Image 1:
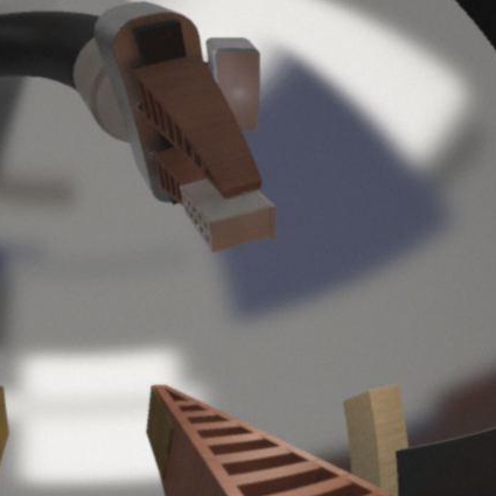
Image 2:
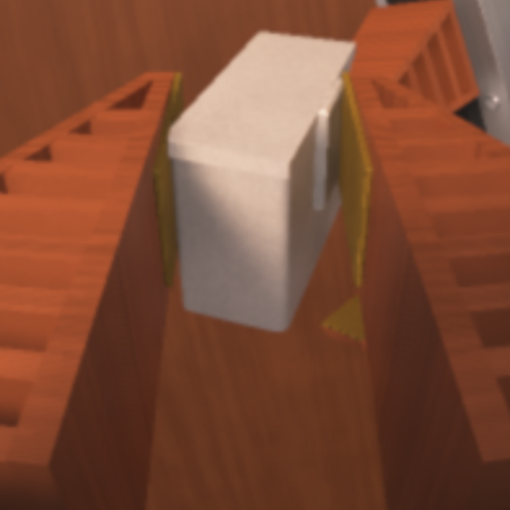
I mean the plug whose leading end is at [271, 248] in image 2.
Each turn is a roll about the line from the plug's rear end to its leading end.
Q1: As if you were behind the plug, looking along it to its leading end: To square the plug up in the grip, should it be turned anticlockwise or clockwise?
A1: Anticlockwise
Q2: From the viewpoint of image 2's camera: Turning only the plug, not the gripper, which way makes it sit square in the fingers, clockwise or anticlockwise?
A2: Anticlockwise
